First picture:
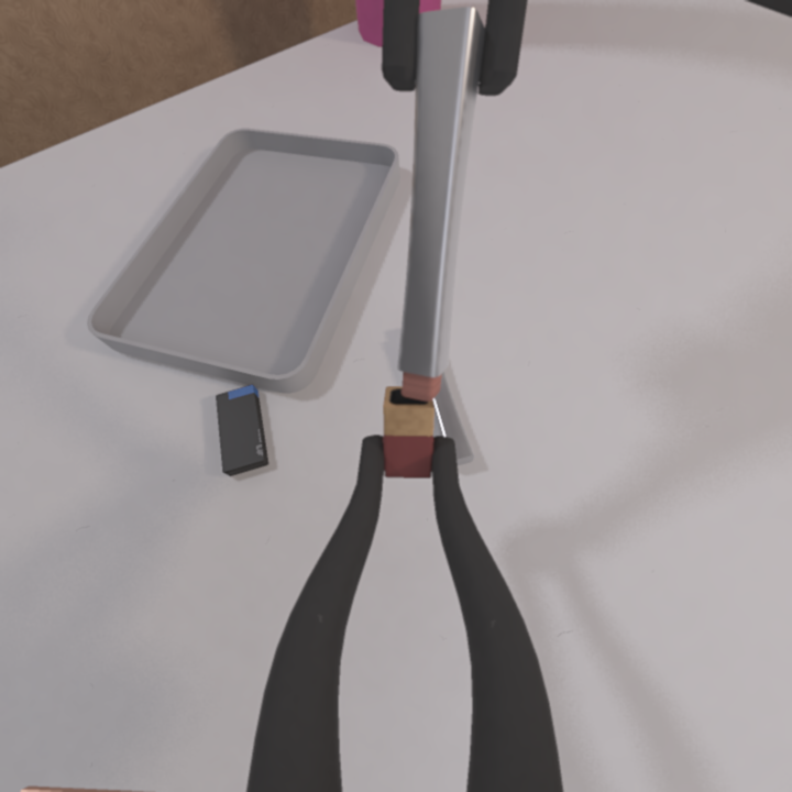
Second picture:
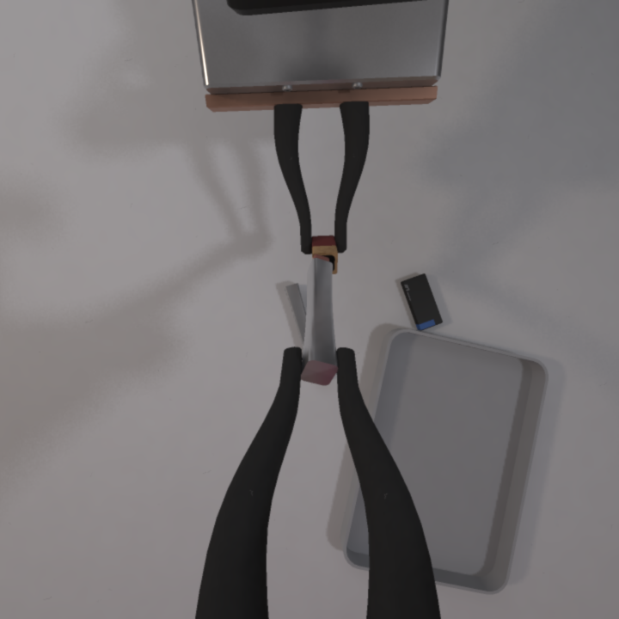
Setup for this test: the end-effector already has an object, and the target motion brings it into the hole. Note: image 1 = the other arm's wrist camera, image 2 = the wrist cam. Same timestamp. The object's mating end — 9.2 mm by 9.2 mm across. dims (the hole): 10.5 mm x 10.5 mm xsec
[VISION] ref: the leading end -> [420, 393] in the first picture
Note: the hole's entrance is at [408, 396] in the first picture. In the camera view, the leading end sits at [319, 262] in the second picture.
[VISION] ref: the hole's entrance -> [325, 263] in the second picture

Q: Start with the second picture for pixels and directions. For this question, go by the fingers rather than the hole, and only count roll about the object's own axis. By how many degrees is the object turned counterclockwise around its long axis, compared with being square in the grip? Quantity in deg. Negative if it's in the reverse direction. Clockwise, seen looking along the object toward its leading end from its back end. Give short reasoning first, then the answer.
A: Across its leading end, its midline runs from [312, 259] to [326, 264]
Square in the fingers, that would run from [312, 262] to [327, 262]
So it's rolled about 20° clockwise
So: -20

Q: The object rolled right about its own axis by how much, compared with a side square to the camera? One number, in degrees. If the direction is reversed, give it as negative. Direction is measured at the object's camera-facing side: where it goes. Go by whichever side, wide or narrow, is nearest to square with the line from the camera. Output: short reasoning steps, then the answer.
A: Across its leading end, its midline runs from [312, 259] to [326, 264]
Square to the camera, that would run from [312, 262] to [327, 262]
So it's rolled about 20° right
So: 20

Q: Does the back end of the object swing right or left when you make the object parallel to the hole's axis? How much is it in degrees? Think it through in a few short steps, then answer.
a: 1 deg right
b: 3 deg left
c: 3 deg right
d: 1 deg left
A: Leading end at [319, 262]
50 mm back along its center line: [319, 319]
If it were straight, that would be at [325, 316]
The difference has a component of 6.5 px left
At about 2.25 px/mm, that's 6.5 / 2.25 = 2.9 mm
Its back end leans asin(2.9 / 50) = 3° that way, so its leading end points right
So: c

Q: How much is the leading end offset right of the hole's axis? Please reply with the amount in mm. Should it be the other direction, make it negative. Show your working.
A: Leading end at [319, 262], hole at [325, 263]
Gap along the axis ≈ 2.3 mm
Pushed straight in, it lands at [319, 260]
Its miss has a component of 5.4 px left
Scale that way ≈ 1.72 px/mm
Offset = 5.4 / 1.72 = 3.1 mm
So: -3.1

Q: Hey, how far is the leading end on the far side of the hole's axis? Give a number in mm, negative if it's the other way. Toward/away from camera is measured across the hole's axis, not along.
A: -2.8

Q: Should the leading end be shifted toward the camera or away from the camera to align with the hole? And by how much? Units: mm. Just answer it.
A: Away, 2.8 mm

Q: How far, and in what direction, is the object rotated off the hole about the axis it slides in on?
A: 21 degrees clockwise

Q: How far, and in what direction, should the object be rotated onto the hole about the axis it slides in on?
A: 21 degrees counterclockwise

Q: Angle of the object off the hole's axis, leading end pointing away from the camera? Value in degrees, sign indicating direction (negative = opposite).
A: -2

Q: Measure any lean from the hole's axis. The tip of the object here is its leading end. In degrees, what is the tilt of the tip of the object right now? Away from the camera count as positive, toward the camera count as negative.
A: -2°
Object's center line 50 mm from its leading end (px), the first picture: [437, 194]
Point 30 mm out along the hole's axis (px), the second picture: [329, 292]
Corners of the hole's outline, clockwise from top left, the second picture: [316, 256], [334, 255], [334, 271], [316, 272]
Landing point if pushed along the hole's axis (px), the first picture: [420, 400]
